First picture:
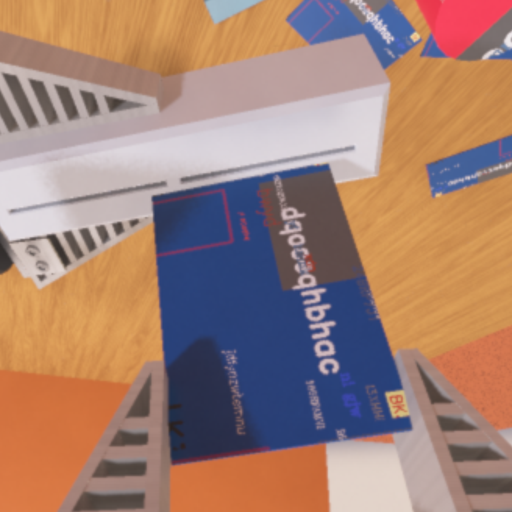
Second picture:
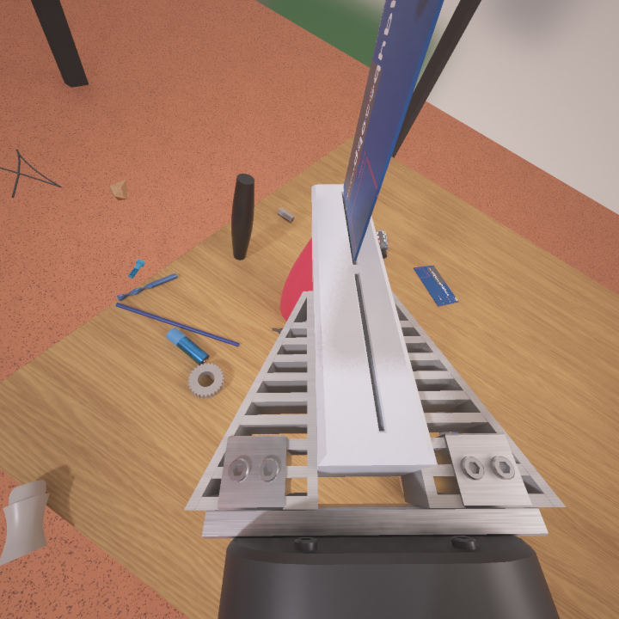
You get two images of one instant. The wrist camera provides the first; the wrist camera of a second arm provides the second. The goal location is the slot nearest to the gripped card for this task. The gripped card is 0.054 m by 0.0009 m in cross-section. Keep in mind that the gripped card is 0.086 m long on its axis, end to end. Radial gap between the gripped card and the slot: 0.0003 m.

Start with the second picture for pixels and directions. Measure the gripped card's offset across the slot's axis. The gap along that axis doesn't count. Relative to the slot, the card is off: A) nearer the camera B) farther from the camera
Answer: A

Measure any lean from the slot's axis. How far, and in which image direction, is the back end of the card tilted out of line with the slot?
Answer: 7° to the right

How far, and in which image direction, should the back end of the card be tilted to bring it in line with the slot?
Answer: 7° to the left

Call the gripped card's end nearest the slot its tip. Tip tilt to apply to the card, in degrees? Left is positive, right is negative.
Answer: -7°

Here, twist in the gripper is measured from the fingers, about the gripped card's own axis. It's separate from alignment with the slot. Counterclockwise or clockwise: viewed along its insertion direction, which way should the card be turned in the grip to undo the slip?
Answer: It should be turned clockwise in the grip.

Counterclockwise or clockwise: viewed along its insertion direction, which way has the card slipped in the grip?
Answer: It has slipped counterclockwise in the grip.

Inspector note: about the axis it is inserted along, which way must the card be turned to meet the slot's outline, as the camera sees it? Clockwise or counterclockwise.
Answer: counterclockwise

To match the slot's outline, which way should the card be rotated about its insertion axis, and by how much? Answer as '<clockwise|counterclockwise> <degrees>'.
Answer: counterclockwise 2

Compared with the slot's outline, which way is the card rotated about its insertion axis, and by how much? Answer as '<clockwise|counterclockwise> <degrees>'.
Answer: clockwise 2

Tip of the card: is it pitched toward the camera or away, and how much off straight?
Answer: Toward, 4°

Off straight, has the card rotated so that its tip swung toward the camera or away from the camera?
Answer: Toward the camera
